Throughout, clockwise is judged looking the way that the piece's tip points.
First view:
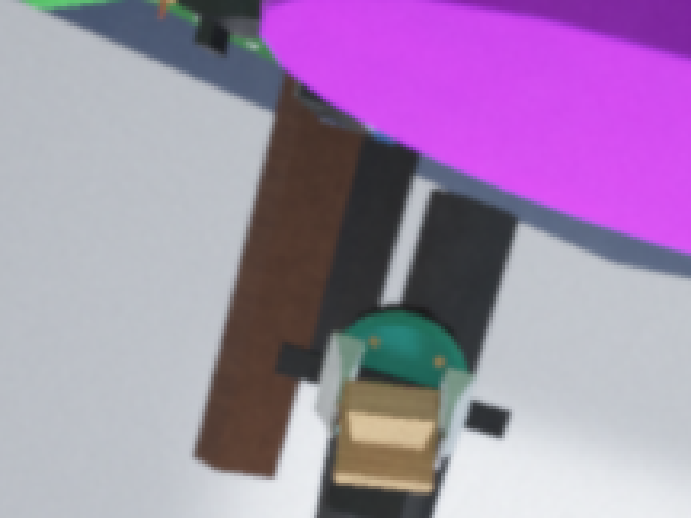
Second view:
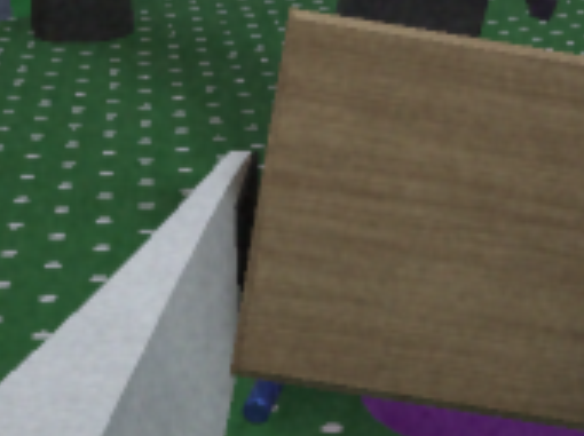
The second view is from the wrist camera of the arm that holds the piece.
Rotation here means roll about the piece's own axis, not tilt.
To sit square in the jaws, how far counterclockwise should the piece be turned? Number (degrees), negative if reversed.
9
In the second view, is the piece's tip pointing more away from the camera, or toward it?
away
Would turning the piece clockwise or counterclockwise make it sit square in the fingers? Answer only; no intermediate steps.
counterclockwise
